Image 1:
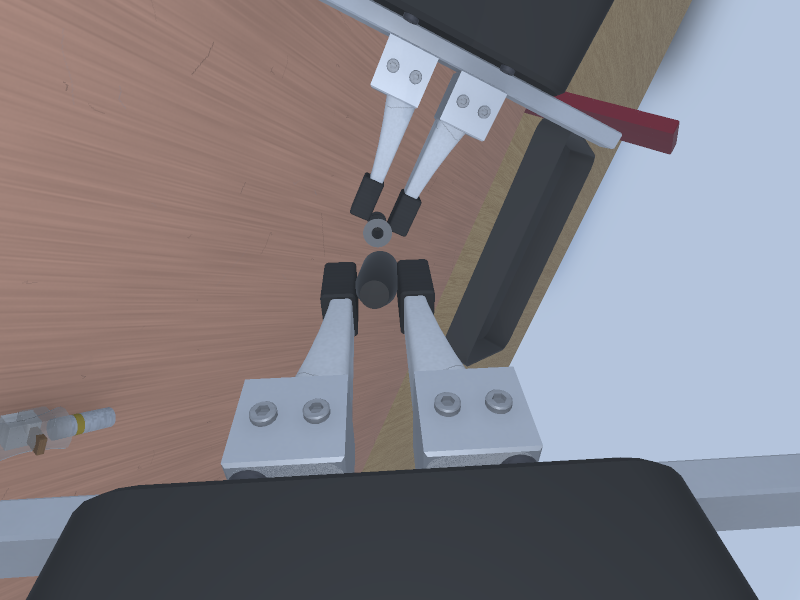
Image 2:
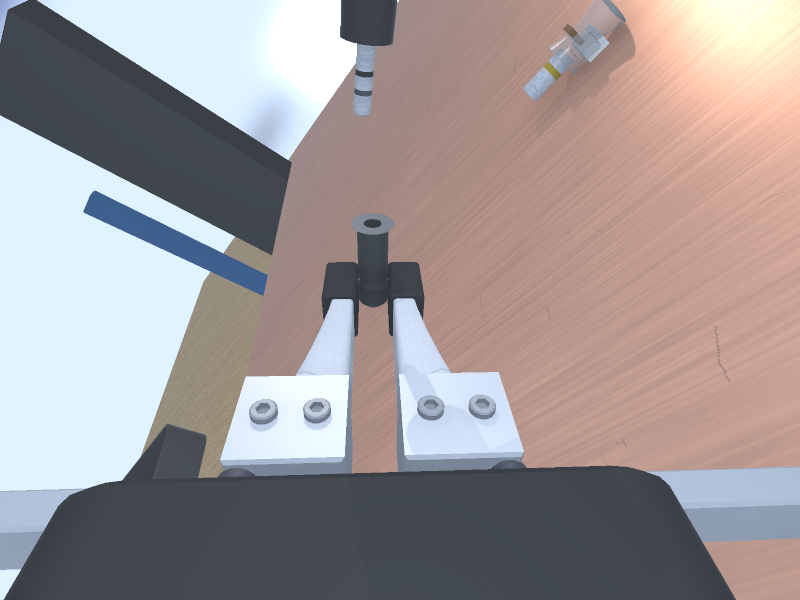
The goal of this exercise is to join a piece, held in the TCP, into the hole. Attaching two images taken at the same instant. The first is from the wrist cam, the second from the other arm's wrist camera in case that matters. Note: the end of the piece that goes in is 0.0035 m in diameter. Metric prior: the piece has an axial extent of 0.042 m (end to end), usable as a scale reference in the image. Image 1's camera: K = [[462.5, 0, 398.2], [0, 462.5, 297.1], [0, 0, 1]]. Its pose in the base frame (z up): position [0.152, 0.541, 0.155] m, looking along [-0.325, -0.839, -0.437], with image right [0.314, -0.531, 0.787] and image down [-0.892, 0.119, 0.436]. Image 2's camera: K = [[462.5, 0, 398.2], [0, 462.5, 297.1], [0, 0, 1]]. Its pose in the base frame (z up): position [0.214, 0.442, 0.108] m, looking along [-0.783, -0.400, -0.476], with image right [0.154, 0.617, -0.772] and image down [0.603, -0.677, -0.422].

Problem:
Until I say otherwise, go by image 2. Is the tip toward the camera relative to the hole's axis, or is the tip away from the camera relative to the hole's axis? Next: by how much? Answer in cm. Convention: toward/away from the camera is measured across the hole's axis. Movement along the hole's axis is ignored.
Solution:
away, 0.2 cm
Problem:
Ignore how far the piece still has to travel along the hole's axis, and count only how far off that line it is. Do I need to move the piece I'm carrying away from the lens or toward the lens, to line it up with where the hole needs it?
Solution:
I need to move it toward the lens.
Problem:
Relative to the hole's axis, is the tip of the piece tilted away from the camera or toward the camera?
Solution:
away
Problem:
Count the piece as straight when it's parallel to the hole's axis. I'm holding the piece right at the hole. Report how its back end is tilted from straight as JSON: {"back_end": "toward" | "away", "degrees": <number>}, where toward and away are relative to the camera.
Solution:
{"back_end": "toward", "degrees": 3.1}
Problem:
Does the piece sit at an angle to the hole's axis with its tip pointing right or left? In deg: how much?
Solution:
left, 5.3 degrees
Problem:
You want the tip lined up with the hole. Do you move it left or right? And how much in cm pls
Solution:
right, 0.2 cm
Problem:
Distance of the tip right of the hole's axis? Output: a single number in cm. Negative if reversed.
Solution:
-0.2
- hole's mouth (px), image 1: (377, 233)
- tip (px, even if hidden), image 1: (382, 259)
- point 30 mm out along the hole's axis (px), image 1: (379, 255)
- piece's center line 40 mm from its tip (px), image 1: (374, 292)
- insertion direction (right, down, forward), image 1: [-0.06, -0.35, 0.94]
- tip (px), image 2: (361, 114)
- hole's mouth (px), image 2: (372, 223)
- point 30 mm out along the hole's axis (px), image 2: (371, 87)
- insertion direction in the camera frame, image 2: [-0.03, 0.79, 0.62]
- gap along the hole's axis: 2.4 cm
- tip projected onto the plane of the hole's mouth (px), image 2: (363, 219)
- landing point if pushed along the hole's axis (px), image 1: (380, 240)
